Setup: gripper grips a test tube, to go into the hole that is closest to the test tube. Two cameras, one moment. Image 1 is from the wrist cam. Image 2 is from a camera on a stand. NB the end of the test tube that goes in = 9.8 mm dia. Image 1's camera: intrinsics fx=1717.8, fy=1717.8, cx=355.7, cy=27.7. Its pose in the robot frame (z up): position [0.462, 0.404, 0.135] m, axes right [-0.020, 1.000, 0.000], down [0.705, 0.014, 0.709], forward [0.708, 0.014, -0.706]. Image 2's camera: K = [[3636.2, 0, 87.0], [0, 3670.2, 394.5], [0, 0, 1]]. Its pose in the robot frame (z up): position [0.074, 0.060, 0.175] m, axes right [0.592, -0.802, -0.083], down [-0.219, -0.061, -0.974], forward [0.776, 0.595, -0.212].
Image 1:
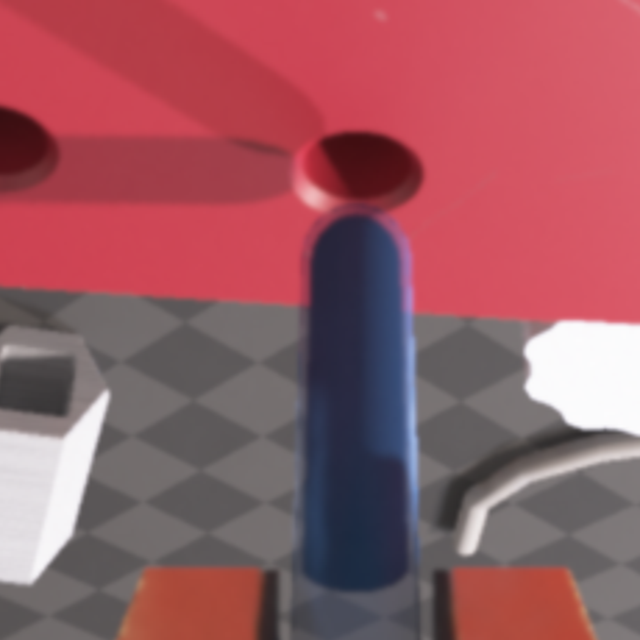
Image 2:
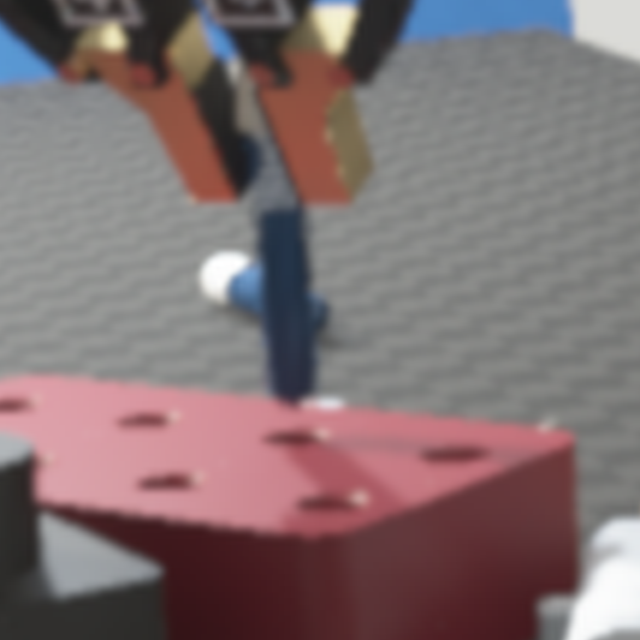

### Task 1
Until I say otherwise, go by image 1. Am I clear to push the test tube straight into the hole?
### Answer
Yes. It's lined up and straight, so guide it straight in.
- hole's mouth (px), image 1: [357, 175]
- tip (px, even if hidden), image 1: [355, 215]
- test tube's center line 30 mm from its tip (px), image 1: [355, 513]
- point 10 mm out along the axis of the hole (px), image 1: [357, 260]
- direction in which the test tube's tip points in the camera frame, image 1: [0.00, -0.71, 0.71]
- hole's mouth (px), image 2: [297, 437]
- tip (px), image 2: [294, 408]
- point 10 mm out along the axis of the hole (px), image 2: [293, 380]
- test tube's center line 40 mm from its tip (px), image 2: [278, 179]
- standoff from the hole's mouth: 0.0051 m
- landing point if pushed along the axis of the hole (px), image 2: [297, 437]
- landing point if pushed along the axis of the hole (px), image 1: [355, 173]
